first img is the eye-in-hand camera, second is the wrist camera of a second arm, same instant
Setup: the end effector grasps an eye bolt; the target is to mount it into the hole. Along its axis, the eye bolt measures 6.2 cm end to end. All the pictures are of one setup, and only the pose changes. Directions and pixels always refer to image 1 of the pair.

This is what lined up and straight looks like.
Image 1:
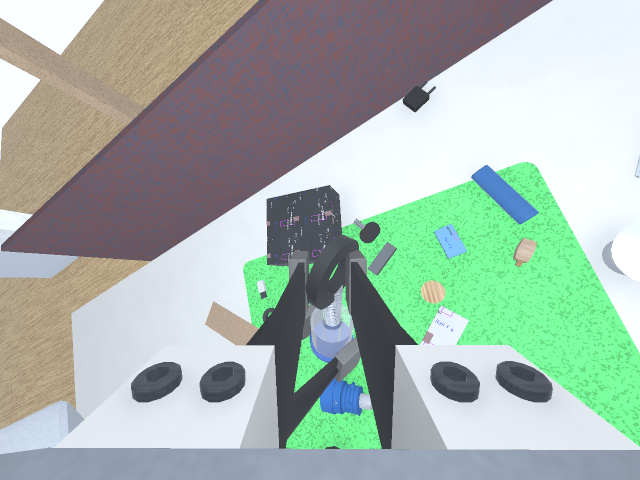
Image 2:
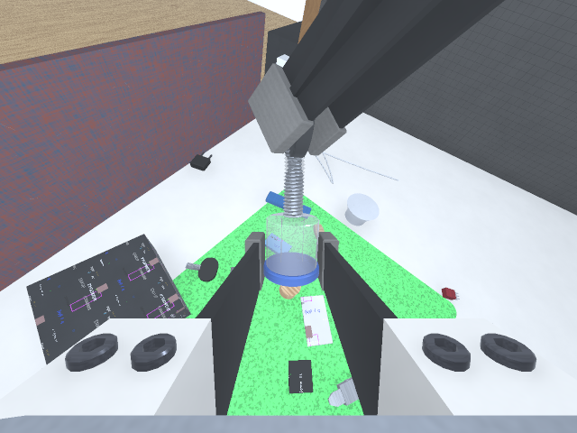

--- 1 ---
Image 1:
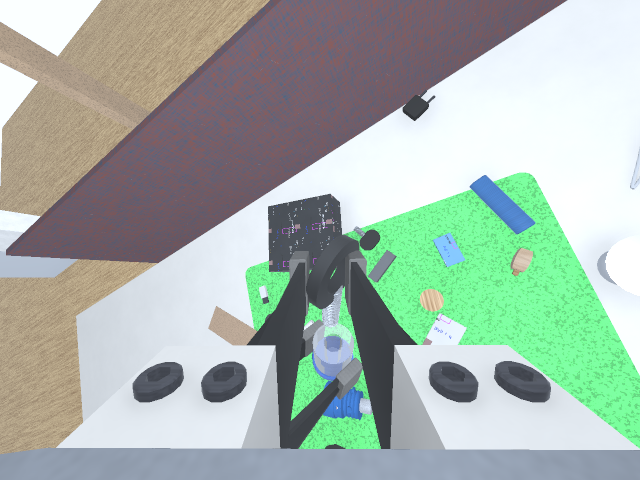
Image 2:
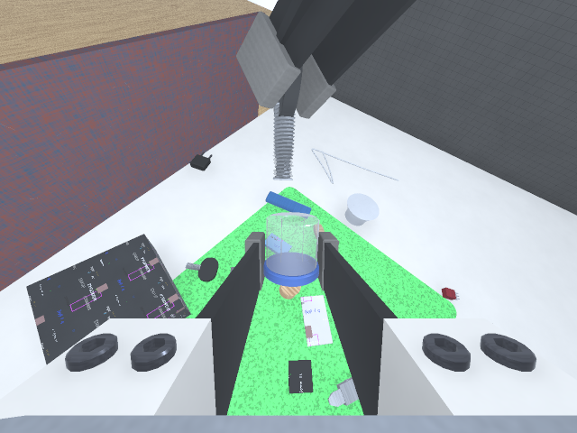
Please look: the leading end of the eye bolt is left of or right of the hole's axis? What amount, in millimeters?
left, 2.3 mm
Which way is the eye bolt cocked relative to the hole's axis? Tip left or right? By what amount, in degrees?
left, 2°
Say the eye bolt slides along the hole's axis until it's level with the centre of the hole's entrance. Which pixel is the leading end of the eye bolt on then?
(329, 333)

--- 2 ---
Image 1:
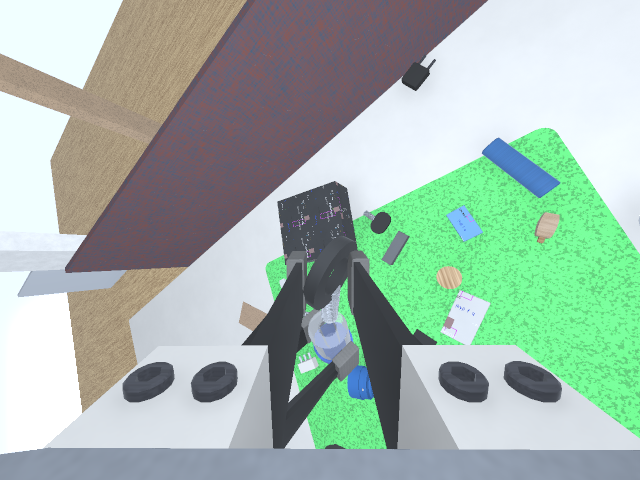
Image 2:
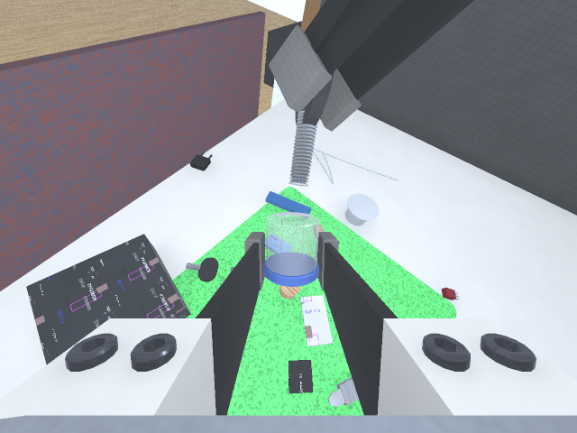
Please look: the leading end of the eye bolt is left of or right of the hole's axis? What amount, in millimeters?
right, 3.5 mm
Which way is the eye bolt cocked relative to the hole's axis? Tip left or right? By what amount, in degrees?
left, 10°
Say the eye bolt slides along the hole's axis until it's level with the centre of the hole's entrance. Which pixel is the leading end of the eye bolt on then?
(332, 326)
